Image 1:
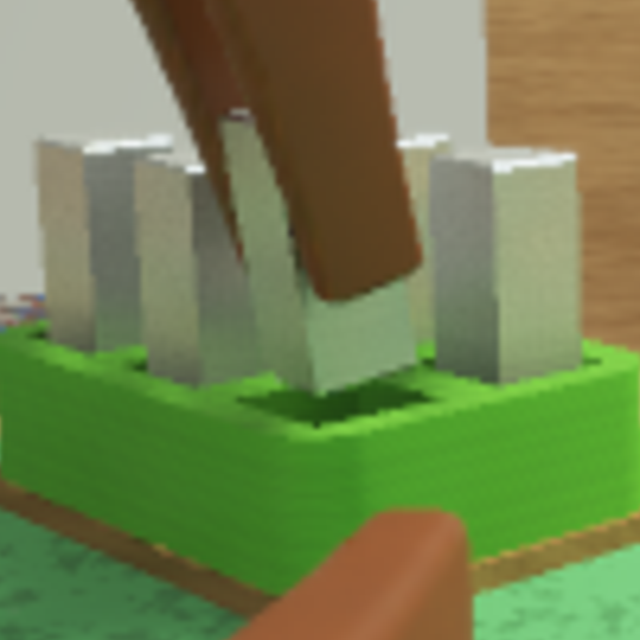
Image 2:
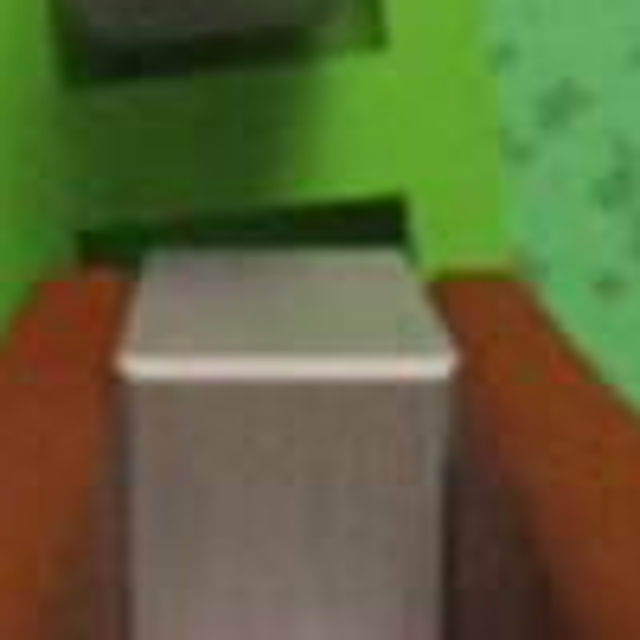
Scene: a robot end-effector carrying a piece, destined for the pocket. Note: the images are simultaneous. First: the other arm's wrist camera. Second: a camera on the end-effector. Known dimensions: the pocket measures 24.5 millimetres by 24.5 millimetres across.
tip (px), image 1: (342,373)
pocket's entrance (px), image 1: (337,399)
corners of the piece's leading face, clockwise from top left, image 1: (274,378), (362,351), (411,368), (320,397)
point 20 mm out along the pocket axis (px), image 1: (331,276)
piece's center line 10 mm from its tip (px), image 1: (332,313)
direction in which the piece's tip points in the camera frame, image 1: [0.11, 0.95, 0.29]
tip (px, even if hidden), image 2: (275,372)
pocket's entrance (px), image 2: (260,377)
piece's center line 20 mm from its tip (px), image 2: (280,432)
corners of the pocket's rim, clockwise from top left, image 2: (74,230), (406,191), (445,521), (114,561)
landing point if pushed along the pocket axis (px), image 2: (274,369)
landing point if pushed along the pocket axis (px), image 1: (343,400)
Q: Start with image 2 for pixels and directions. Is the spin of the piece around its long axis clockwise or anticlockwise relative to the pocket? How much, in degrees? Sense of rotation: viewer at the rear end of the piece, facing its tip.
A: clockwise, 7°
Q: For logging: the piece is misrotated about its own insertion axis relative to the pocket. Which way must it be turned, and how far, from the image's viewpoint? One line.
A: counterclockwise 7 degrees
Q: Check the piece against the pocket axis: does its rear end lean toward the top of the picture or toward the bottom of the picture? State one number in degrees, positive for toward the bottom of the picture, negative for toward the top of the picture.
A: 7
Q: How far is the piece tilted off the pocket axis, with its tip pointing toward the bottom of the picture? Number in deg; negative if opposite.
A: -7
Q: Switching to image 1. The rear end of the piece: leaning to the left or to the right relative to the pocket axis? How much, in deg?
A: left, 7°
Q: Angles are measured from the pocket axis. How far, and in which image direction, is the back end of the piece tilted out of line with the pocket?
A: 7° to the left
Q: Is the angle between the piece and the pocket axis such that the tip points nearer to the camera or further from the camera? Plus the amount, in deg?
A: further, 3°
